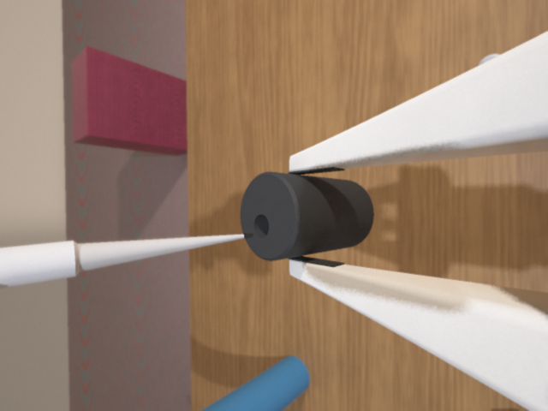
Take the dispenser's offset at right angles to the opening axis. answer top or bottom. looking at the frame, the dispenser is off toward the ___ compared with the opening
bottom

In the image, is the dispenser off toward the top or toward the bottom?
Bottom

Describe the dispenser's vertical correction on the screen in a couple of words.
Move it up

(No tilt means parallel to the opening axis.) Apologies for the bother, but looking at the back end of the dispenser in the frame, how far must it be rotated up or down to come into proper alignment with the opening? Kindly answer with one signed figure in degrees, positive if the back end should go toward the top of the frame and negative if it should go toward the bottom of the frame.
+2°

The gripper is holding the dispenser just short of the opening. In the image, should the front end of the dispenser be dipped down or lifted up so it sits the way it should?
down

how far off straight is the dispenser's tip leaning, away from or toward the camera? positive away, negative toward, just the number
-5°
